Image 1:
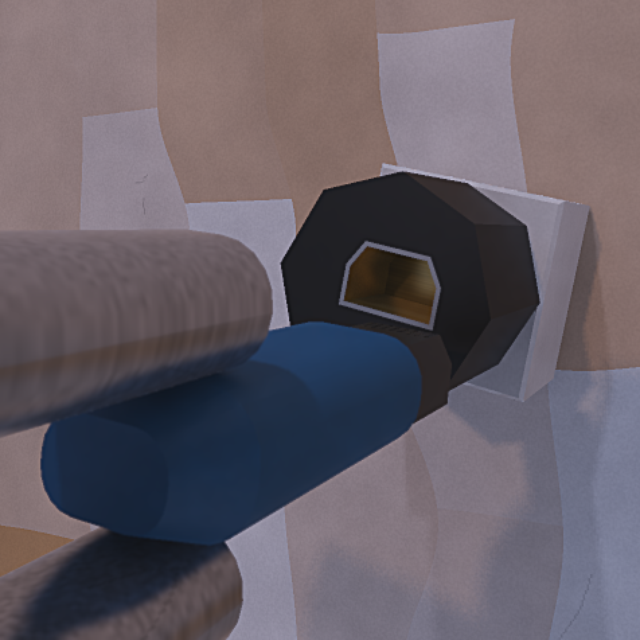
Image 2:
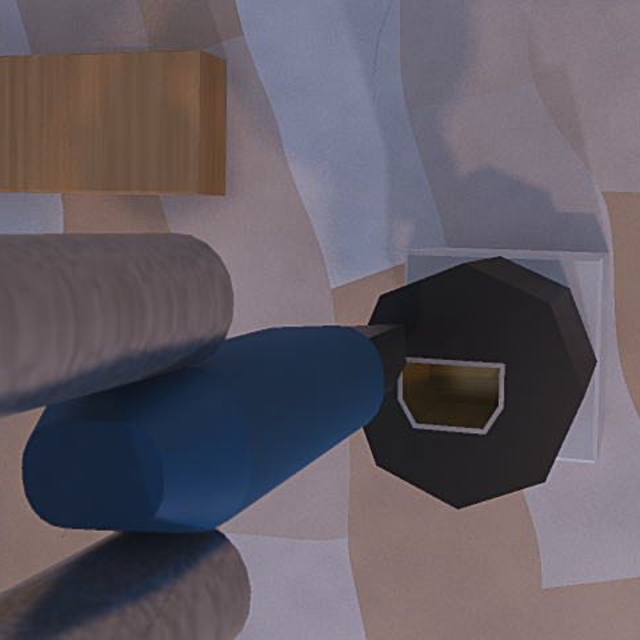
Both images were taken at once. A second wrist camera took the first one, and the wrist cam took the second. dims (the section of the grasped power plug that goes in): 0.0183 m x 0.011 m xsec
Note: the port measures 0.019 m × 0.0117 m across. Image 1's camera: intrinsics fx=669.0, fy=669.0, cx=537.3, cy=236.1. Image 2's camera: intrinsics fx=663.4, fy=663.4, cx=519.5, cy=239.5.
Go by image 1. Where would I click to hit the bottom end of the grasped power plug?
(401, 360)

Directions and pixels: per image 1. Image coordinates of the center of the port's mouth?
(391, 283)

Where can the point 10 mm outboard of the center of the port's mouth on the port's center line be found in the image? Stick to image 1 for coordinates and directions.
(363, 287)

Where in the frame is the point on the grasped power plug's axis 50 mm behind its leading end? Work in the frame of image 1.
(148, 455)

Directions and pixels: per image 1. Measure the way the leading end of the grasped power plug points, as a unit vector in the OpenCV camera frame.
[0.29, 0.00, 0.96]

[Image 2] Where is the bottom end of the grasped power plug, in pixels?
(355, 357)

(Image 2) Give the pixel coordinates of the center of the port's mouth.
(450, 395)

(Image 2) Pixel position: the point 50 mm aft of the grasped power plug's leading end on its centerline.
(132, 457)

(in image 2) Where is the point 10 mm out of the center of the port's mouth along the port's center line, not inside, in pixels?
(433, 409)

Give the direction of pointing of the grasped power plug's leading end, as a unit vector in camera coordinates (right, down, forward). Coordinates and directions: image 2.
[0.19, -0.02, 0.98]

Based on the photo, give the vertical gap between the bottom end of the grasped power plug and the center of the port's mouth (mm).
15 mm

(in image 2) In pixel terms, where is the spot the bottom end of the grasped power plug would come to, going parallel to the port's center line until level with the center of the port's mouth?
(388, 343)

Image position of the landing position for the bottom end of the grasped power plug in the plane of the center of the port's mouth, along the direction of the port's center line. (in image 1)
(439, 346)

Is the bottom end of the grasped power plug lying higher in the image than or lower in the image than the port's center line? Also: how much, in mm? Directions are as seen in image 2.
higher, 10 mm

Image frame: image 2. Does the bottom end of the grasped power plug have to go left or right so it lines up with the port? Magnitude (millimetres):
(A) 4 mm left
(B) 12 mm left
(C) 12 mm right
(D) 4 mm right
C

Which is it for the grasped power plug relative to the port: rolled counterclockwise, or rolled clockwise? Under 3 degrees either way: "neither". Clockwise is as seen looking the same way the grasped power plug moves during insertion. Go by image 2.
counterclockwise
